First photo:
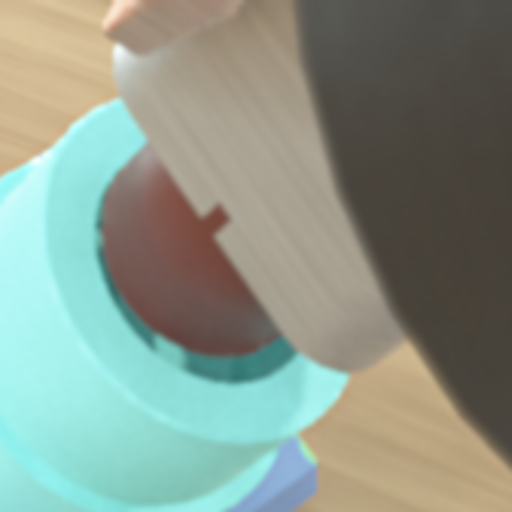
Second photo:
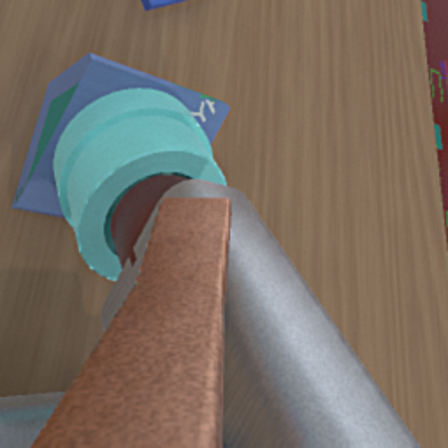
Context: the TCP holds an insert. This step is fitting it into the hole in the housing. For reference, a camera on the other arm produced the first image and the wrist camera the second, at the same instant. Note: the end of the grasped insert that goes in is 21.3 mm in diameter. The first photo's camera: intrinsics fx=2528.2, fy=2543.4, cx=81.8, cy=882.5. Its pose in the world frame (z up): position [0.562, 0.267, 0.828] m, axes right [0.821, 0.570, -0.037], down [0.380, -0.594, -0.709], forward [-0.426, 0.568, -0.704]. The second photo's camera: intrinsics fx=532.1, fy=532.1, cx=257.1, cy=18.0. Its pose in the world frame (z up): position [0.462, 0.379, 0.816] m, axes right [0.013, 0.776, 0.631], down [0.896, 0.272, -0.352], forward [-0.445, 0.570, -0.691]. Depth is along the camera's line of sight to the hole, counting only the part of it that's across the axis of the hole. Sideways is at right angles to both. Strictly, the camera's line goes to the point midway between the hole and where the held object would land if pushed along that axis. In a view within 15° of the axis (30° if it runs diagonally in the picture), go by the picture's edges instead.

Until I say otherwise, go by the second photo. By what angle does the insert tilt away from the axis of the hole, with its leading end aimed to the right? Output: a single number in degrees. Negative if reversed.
0.0
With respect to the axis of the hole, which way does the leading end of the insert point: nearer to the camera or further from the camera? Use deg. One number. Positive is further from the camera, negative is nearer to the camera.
0.0
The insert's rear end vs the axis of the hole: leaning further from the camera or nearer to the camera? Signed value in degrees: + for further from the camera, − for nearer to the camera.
0.0
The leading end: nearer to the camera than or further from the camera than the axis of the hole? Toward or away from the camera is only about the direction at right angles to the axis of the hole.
nearer
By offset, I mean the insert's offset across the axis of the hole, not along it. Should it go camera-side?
No.
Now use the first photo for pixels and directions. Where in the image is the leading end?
(196, 256)
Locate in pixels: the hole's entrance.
(207, 264)
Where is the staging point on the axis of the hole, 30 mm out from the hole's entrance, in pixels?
(388, 103)
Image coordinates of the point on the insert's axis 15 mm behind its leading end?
(281, 179)
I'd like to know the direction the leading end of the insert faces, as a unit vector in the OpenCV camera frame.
[-0.47, 0.24, 0.85]
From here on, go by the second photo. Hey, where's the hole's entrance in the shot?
(157, 218)
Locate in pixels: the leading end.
(157, 213)
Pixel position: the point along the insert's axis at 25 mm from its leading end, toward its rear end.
(192, 295)
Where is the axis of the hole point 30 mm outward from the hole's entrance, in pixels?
(201, 321)
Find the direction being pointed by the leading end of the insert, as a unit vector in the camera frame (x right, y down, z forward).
[-0.43, -0.30, 0.85]
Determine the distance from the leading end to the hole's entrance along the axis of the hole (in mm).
0.1
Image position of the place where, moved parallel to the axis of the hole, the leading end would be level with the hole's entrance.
(157, 213)
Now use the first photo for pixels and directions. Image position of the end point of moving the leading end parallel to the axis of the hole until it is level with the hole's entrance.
(195, 257)
